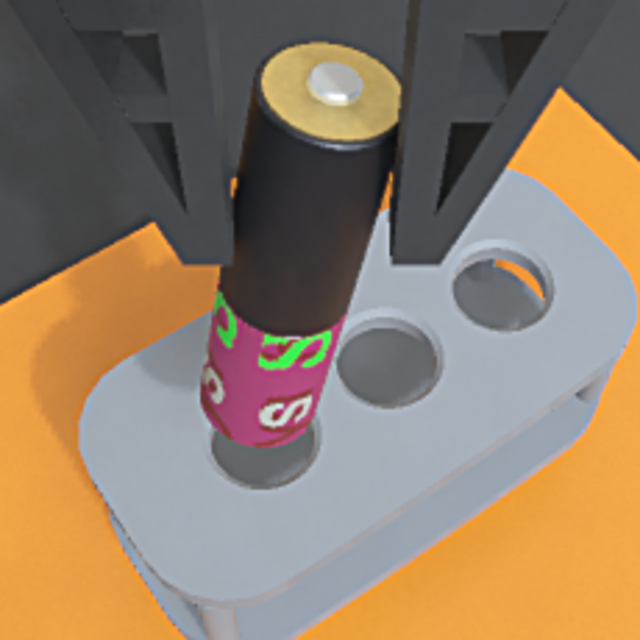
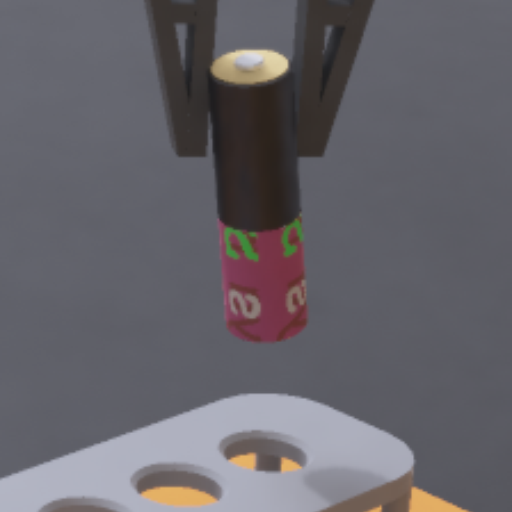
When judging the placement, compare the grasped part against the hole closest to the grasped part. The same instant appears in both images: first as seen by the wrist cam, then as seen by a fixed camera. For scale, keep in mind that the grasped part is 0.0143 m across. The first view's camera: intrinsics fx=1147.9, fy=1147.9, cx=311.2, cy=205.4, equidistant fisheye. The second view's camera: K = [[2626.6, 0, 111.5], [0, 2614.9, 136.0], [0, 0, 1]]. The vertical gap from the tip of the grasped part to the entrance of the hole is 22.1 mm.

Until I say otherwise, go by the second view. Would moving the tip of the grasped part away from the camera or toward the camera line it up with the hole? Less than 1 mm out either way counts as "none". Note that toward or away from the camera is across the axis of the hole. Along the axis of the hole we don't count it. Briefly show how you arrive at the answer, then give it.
The second view: bottom at [266, 323], hole at [266, 450]
The first view: bottom at [258, 398], hole at [261, 434]
Let g be the gap along the axis, d the offset away from the second view's camera, and s the offset to the right in the second view
s ≈ -1.9 mm
In the second view it looks 22.2 mm out along the axis: 0.91 g + 0.42 d = 22.2
In the first view it looks 4.4 mm out along the axis: 0.42 g - 0.85 d + 0.33 s = 4.4
Solving: g = 22.1 mm, d = 5.0 mm
Final answer: Toward

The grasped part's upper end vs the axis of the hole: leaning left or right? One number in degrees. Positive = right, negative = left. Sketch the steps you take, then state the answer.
Bottom at [266, 323]
50 mm back along its center line: [249, 66]
If it were straight, that would be at [291, 50]
The difference has a component of 40.0 px left
At about 5.98 px/mm, that's 40.0 / 5.98 = 6.7 mm
Its upper end leans asin(6.7 / 50) = 8° that way, so its bottom points right
Final answer: -8

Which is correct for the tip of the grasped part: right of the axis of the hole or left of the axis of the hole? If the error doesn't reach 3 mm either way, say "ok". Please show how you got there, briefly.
Bottom at [266, 323], hole at [266, 450]
Gap along the axis ≈ 22.1 mm
Pushed straight in, it lands at [256, 437]
Its miss has a component of 10.9 px left
Scale that way ≈ 5.68 px/mm
Offset = 10.9 / 5.68 = 1.9 mm
Final answer: ok

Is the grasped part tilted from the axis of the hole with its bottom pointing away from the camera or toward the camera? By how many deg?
Away, 9 degrees
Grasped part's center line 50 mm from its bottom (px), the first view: [333, 89]
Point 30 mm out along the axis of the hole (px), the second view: [280, 292]
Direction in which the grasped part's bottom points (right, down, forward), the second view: [0.08, 0.89, 0.45]
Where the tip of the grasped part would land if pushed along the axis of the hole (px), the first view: [264, 470]

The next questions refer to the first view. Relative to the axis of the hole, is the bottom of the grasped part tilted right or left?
Left

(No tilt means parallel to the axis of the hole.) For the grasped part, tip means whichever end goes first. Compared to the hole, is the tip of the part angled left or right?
Left.
